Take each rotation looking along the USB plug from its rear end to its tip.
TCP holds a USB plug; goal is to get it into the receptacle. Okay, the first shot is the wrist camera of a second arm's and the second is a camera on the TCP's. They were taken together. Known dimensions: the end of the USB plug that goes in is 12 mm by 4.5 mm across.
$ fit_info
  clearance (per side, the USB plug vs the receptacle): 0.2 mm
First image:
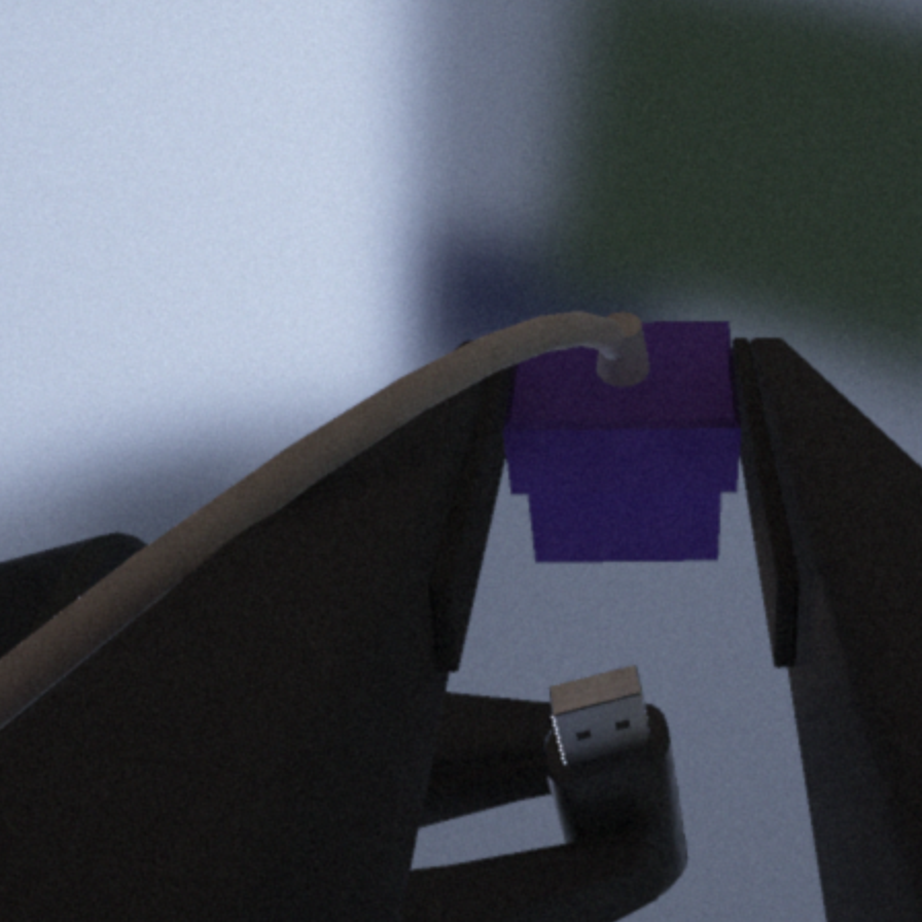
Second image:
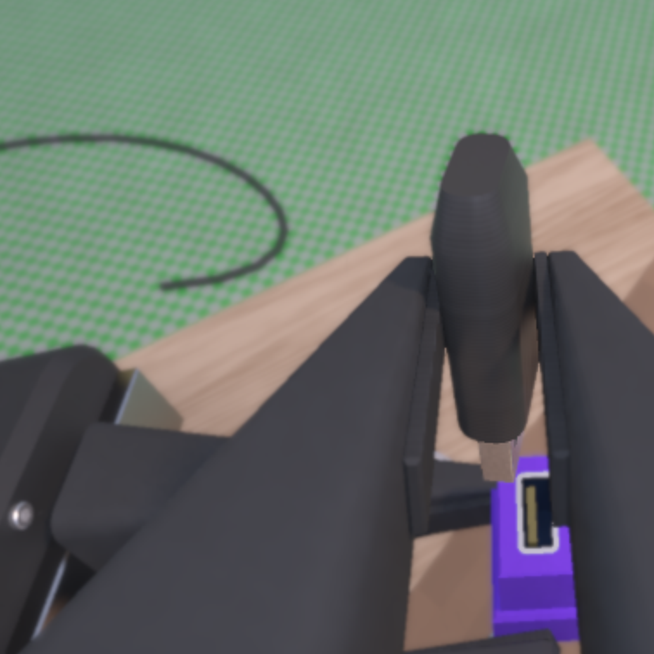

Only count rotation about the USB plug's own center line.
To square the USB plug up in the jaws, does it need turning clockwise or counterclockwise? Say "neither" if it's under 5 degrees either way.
counterclockwise
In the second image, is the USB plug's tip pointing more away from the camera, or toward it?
away
